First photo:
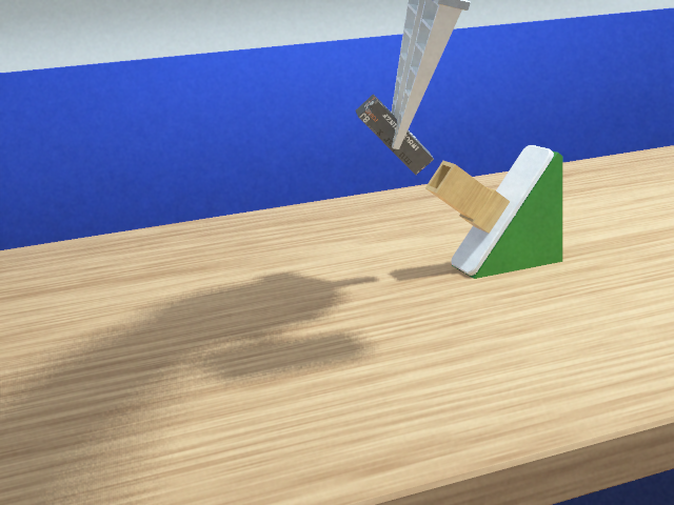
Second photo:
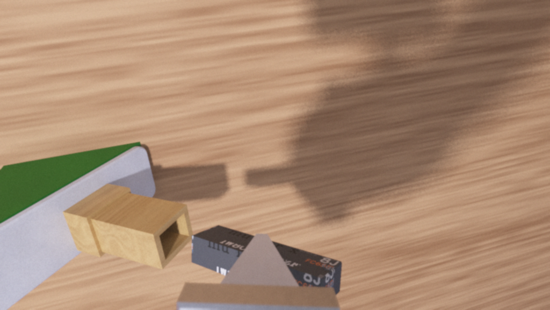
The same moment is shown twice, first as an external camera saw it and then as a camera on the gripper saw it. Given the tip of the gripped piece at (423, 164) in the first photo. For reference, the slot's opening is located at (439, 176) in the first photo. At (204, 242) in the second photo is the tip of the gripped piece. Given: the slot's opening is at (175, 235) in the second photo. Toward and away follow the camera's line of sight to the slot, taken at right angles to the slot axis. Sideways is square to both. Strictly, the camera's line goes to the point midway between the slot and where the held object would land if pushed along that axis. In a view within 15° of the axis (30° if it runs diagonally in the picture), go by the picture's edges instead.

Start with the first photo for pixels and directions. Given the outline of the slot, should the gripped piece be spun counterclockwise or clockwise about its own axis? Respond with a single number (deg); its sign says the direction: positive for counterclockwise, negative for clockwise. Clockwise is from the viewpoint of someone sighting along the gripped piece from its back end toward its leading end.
18
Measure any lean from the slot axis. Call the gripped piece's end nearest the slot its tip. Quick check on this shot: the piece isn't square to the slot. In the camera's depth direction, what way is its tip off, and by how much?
Away from the camera, 2°
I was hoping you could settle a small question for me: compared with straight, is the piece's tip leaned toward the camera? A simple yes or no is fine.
No
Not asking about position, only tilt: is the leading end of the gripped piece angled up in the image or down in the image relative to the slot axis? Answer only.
down
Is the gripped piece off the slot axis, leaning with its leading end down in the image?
yes
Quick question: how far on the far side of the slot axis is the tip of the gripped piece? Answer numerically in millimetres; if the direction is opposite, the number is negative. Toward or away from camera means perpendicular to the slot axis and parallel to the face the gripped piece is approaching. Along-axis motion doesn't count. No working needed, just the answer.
0
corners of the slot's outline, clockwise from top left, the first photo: (442, 164), (451, 167), (436, 188), (428, 185)
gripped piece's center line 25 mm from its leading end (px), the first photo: (402, 142)
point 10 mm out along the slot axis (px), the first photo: (430, 169)
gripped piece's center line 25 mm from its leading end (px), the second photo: (246, 256)
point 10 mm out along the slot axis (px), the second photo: (191, 239)
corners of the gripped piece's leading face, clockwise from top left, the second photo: (191, 235), (216, 226), (216, 248), (191, 260)
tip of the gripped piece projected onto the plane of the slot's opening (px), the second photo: (174, 235)
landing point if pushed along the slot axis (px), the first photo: (440, 176)
